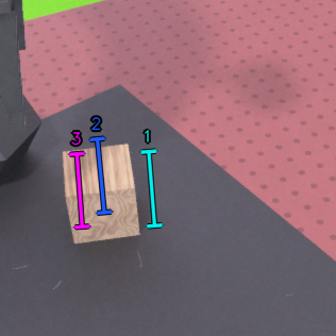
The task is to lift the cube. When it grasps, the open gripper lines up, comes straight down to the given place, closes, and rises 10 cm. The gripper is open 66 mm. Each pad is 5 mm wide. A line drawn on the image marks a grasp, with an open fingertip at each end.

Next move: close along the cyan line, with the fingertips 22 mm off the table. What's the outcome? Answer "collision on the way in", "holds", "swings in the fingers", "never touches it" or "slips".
never touches it
